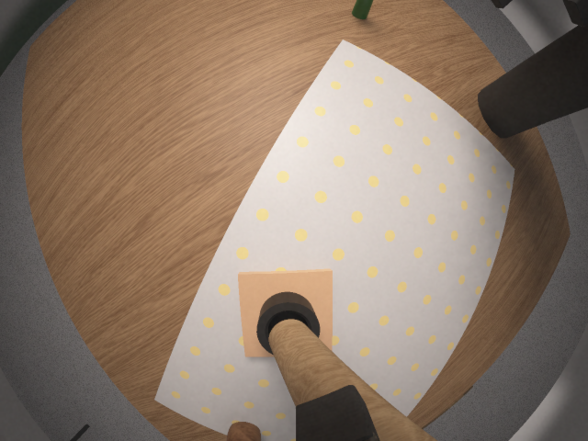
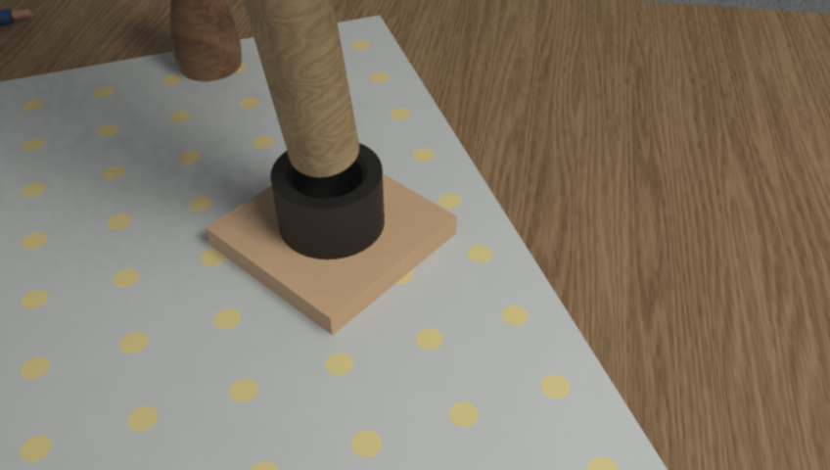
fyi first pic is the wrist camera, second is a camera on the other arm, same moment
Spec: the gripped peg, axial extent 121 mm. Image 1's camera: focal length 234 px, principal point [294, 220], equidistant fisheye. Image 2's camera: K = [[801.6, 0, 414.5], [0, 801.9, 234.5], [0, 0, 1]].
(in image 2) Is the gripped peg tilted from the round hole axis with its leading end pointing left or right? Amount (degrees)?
4.9° right

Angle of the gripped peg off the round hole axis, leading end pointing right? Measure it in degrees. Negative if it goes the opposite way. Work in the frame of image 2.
4.9

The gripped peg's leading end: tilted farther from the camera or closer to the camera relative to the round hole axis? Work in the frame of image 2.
Farther

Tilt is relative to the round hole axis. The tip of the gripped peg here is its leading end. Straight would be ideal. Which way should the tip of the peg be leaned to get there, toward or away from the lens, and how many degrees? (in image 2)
Toward the lens, 10.4°
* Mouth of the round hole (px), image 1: [288, 331]
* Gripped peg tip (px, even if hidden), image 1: [289, 337]
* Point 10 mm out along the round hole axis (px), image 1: [289, 338]
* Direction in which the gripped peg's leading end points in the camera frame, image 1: [-0.24, 0.12, 0.96]
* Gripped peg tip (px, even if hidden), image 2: [324, 152]
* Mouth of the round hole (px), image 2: [326, 171]
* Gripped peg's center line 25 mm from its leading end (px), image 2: [313, 106]
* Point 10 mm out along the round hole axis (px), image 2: [324, 151]
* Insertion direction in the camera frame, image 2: [0.00, 0.72, 0.70]
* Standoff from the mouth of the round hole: 9.3 mm
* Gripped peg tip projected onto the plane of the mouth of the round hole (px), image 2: [326, 171]
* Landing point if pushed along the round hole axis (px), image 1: [288, 331]
